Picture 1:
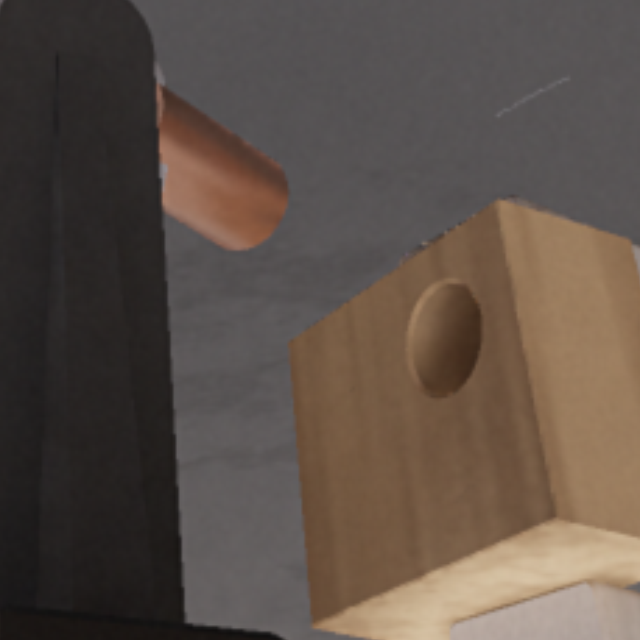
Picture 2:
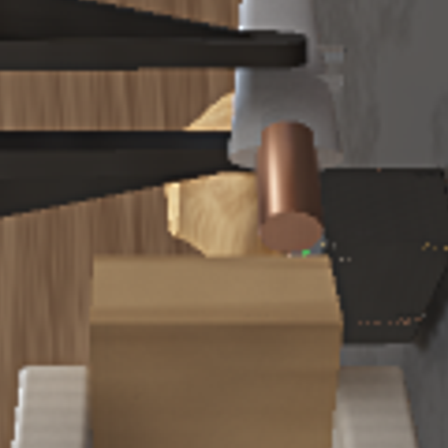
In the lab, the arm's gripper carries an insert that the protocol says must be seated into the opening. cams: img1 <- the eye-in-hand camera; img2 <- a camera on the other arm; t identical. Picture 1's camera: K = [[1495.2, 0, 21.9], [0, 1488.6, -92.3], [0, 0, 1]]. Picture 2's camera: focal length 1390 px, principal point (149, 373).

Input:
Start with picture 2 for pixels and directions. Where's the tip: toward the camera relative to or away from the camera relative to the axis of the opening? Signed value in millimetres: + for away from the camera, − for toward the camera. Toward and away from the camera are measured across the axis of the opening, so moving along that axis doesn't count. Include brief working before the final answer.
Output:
Picture 2: tip at (290, 232), opening at (247, 323)
Picture 1: tip at (249, 204), opening at (442, 337)
Let g be the gap along the axis, d the offset away from picture 2's camera, and s the offset to the right in picture 2
s ≈ 7.5 mm
In picture 2 it looks 12.1 mm out along the axis: 0.54 g - 0.84 d + 0.03 s = 12.1
In picture 1 it looks 18.8 mm out along the axis: 0.8 g + 0.56 d + 0.22 s = 18.8
Solving: g = 21.6 mm, d = -0.2 mm
=> -0.2
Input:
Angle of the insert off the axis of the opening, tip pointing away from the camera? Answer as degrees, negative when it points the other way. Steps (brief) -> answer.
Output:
Tip at (290, 232)
30 mm back along its center line: (282, 86)
If it were straight, that would be at (275, 142)
The difference has a component of 59.0 px toward the camera
At about 5.9 px/mm, that's 59.0 / 5.9 = 10.0 mm
Its back end leans asin(10.0 / 30) = 19° that way, so its tip points away from the camera
=> +19
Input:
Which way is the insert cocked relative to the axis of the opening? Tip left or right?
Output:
Left
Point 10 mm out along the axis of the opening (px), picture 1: (353, 313)
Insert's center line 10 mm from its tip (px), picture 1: (179, 159)
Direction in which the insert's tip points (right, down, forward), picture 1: [0.70, 0.50, 0.51]
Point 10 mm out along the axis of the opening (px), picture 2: (243, 283)
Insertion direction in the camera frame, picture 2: [0.00, 0.57, -0.82]
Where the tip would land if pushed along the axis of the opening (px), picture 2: (305, 313)
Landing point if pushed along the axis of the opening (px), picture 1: (441, 260)
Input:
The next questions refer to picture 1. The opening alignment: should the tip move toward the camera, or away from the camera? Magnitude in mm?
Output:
Toward, 2.7 mm
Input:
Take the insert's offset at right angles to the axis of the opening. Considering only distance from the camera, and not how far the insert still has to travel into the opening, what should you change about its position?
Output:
Move it closer to the camera
